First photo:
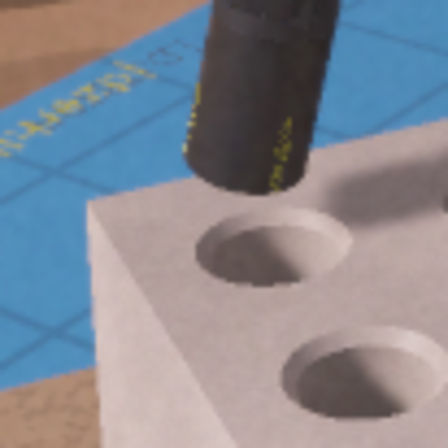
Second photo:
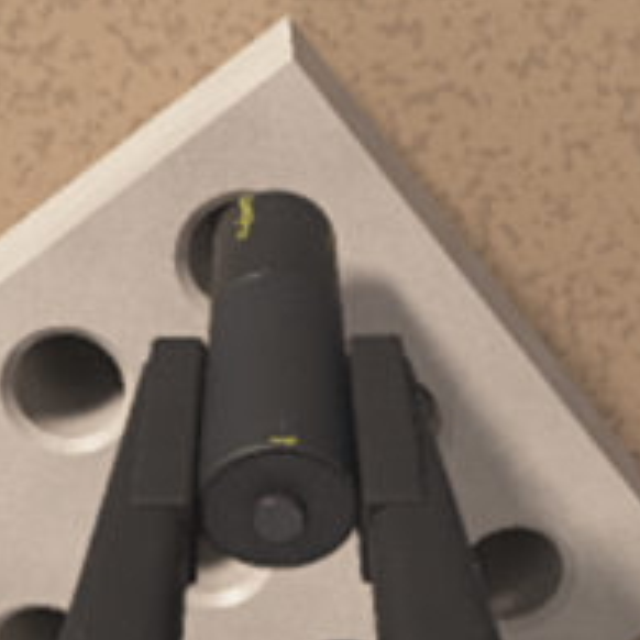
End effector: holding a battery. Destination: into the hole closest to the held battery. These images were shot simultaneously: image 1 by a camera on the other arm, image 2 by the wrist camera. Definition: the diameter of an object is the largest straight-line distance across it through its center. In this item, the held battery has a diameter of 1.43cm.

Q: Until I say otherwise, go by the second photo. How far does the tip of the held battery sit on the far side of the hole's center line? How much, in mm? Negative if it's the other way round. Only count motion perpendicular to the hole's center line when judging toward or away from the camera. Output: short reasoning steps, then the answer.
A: The second photo: tip at [275, 242], hole at [245, 259]
The first photo: tip at [244, 163], hole at [273, 245]
Let g be the gap along the axis, d the offset away from the second photo's camera, and s the offset to the right in the second photo
s ≈ 3.5 mm
In the second photo it looks -2.3 mm out along the axis: 0.27 g + 0.96 d - 0.04 s = -2.3
In the first photo it looks 9.5 mm out along the axis: 0.87 g - 0.18 d + 0.45 s = 9.5
Solving: g = 8.2 mm, d = -4.5 mm
Answer: -4.5
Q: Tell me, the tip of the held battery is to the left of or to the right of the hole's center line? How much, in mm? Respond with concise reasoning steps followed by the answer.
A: Tip at [275, 242], hole at [245, 259]
Gap along the axis ≈ 8.1 mm
Pushed straight in, it lands at [275, 225]
Its miss has a component of 28.4 px right
Scale that way ≈ 8.08 px/mm
Offset = 28.4 / 8.08 = 3.5 mm
Answer: 3.5 mm right
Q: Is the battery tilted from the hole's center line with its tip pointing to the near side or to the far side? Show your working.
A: If it were straight, the battery would be seen about 15° from end-on
It's seen about 28° from end-on
Its back end leans 28 - 15 = 13° to the far side, so its tip points to the near side
Answer: near side
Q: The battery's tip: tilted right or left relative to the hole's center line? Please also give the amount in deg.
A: 1 degree left
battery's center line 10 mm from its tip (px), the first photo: [259, 88]
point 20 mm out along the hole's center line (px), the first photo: [266, 87]
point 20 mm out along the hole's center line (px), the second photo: [241, 308]
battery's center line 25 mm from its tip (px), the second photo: [276, 357]
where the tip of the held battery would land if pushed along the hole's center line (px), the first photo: [247, 226]
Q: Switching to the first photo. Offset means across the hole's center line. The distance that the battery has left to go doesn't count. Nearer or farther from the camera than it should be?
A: farther
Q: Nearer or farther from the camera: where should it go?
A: nearer
